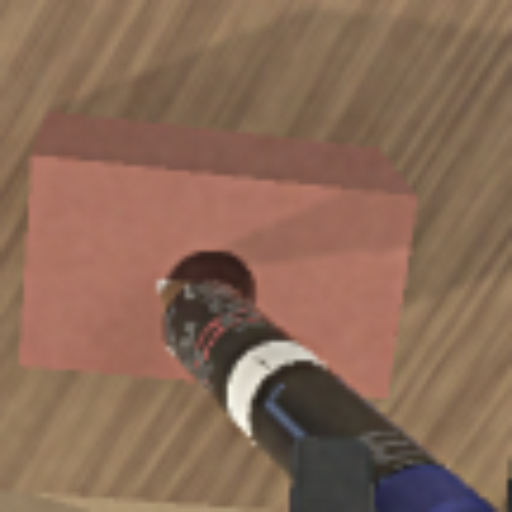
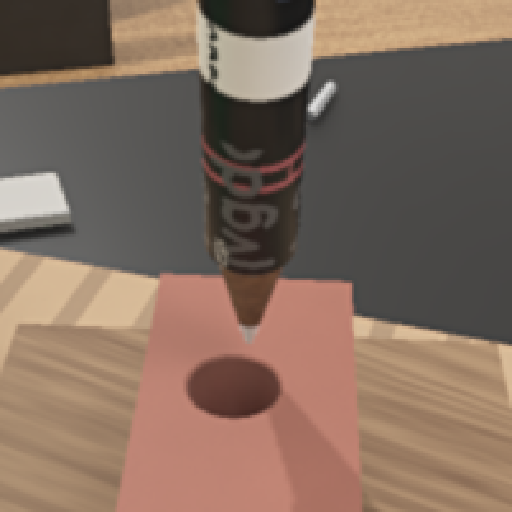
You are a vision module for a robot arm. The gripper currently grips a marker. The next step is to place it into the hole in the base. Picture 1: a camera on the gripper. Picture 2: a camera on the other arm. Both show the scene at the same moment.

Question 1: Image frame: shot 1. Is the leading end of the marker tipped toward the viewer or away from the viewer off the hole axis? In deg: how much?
2° toward
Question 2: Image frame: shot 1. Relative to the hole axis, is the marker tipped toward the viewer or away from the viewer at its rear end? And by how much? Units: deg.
2° away
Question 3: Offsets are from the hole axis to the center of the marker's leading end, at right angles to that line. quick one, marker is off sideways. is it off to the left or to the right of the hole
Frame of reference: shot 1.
to the left
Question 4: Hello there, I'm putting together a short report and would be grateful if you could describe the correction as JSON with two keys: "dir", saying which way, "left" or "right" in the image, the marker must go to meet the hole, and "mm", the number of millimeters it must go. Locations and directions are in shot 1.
{"dir": "right", "mm": 9.2}
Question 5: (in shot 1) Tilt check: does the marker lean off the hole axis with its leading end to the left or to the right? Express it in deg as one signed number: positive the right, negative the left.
-15
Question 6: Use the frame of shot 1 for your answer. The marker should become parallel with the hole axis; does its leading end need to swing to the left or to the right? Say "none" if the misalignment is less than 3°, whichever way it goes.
Right
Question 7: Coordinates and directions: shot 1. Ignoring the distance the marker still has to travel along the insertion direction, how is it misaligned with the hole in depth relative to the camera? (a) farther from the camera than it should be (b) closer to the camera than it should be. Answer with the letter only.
b
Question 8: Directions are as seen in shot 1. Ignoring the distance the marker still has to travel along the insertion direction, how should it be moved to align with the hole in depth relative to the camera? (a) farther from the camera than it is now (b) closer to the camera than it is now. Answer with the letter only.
a
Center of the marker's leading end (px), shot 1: (162, 282)
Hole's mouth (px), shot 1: (211, 295)
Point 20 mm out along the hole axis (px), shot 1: (216, 324)
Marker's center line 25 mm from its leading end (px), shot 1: (200, 318)
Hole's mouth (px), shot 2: (233, 385)
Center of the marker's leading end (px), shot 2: (249, 340)
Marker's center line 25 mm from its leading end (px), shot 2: (251, 254)
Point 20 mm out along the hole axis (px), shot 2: (233, 300)
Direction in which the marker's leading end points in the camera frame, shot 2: [-0.09, 0.53, 0.84]
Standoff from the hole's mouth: 3.2 mm
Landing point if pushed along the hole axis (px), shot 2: (249, 353)
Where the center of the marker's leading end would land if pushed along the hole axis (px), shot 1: (162, 278)
